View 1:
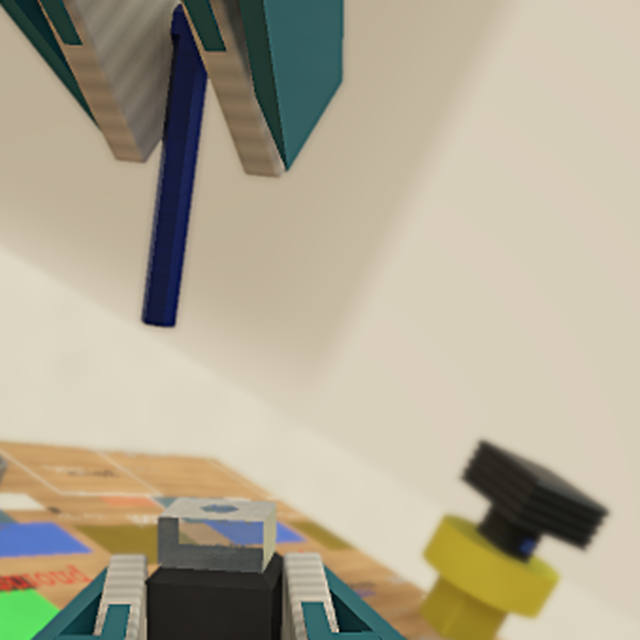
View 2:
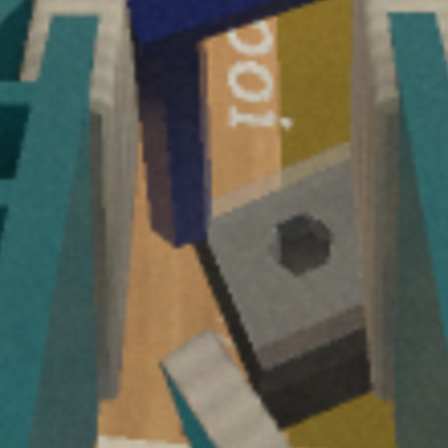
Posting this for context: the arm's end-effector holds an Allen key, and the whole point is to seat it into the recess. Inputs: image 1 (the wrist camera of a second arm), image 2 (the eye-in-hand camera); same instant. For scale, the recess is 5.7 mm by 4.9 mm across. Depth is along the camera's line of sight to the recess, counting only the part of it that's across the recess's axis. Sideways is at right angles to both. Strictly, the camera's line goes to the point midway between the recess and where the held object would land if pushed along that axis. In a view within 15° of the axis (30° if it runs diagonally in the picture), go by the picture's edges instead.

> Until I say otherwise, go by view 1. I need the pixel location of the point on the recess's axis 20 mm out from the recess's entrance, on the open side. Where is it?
x=221, y=360
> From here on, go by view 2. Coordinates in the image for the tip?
x=181, y=219
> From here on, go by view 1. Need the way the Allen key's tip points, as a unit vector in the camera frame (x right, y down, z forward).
[-0.14, 0.95, 0.27]
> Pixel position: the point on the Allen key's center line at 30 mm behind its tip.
x=188, y=80
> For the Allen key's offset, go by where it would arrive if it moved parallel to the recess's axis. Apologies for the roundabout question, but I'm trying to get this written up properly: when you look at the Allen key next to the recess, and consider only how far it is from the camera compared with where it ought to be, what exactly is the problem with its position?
It's too close to the camera
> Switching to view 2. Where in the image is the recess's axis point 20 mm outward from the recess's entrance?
x=275, y=167
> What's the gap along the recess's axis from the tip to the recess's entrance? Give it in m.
0.024 m
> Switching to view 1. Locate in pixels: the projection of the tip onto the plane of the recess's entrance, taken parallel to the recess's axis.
x=157, y=509
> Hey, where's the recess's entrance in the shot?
x=219, y=508
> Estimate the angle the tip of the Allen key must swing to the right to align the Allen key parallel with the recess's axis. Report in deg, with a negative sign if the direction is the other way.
+7.3
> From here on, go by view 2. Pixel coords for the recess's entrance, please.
x=301, y=243
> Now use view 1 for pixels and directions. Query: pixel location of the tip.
x=157, y=326
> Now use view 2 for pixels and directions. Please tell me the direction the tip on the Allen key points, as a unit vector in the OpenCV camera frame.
[0.02, 0.48, 0.88]
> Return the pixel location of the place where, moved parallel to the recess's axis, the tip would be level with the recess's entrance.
x=223, y=308
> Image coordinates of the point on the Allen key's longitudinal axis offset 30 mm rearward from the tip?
x=169, y=51
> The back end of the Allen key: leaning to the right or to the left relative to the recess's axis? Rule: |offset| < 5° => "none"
right
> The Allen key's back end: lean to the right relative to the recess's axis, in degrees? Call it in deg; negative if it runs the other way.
+7.4
